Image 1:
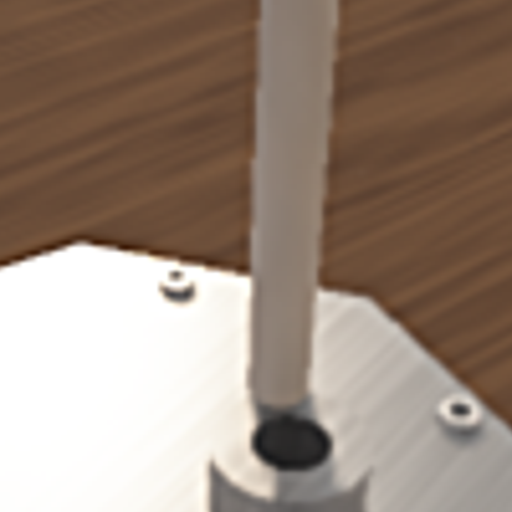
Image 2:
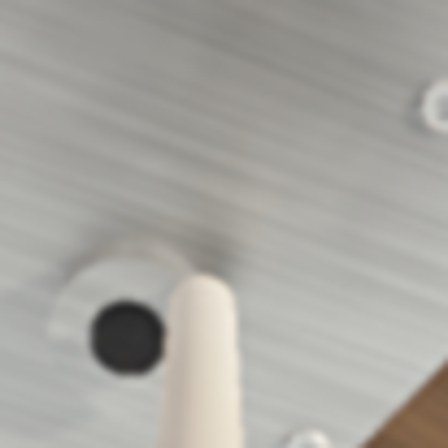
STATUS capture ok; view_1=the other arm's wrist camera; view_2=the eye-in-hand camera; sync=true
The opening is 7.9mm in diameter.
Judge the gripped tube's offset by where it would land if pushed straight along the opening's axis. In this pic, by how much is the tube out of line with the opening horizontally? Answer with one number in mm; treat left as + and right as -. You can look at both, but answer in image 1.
+2 mm
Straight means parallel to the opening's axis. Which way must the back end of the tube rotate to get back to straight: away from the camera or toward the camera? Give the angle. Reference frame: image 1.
Toward the camera, 2°
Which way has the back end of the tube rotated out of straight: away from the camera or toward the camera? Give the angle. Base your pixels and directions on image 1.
Away from the camera, 2°
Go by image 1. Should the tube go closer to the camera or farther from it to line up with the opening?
Closer
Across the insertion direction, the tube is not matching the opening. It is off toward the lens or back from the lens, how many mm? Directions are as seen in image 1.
Back from the lens, 8 mm.
